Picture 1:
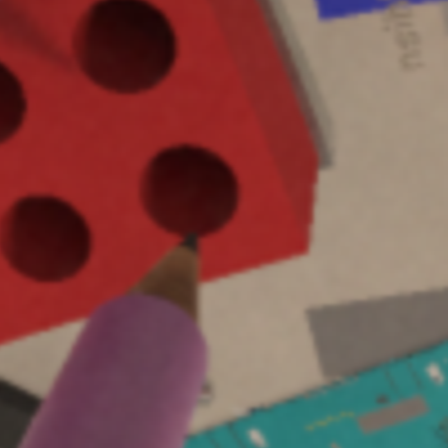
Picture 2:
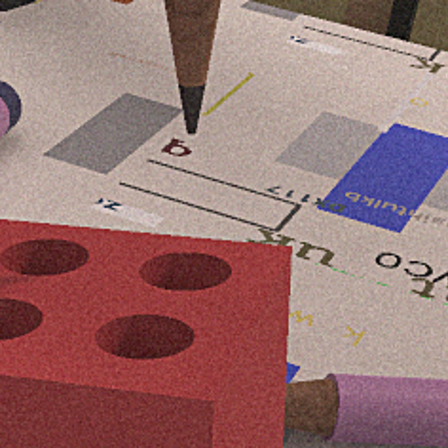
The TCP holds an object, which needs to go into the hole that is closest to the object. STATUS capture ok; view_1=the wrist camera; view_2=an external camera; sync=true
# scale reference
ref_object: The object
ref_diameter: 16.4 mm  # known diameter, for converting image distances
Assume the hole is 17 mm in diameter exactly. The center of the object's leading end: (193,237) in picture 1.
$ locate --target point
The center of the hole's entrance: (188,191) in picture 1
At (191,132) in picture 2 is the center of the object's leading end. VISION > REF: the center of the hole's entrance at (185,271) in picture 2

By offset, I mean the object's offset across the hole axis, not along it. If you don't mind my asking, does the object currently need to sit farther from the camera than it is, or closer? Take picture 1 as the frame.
farther

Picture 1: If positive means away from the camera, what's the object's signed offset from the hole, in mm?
-3 mm

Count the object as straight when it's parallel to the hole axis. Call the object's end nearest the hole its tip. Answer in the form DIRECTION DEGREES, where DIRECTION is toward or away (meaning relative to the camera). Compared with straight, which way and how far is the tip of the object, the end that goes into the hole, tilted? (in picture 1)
toward 2

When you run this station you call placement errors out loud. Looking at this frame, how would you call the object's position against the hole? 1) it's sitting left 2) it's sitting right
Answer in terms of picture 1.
2
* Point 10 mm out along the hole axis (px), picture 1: (180,212)
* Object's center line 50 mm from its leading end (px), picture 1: (121,405)
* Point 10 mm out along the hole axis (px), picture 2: (185,219)
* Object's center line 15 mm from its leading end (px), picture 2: (192,49)
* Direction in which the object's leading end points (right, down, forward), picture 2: [0.05, 0.81, 0.58]
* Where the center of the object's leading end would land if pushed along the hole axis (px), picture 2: (190,262)
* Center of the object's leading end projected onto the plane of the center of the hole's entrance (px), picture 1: (211,184)
